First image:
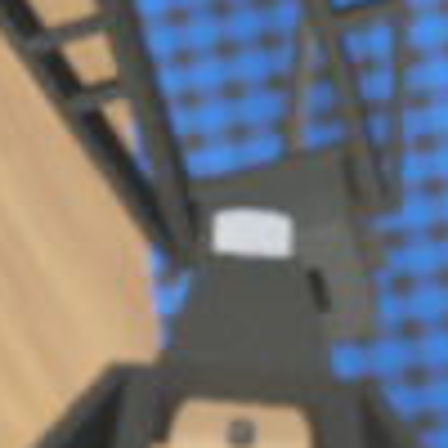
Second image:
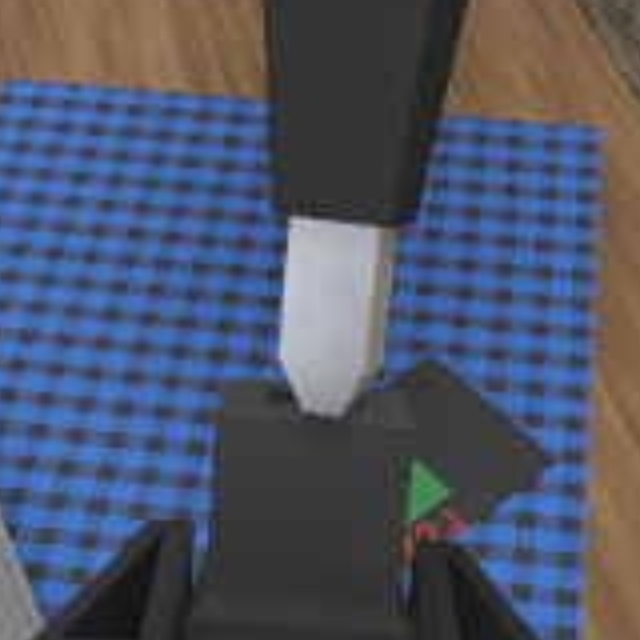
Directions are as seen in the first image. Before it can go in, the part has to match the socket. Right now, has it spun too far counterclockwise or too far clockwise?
clockwise
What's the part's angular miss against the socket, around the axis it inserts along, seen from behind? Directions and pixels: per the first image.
22 degrees clockwise
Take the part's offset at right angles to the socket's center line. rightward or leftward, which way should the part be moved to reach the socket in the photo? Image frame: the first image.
rightward
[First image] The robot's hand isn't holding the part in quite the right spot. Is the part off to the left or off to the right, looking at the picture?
It's off to the left.
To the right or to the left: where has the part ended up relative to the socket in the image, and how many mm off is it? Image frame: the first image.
To the left, 4.0 mm
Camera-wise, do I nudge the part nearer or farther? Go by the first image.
farther
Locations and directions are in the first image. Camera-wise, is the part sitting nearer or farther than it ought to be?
nearer
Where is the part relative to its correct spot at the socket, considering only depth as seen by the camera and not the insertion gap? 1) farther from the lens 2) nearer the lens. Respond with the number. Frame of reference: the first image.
2
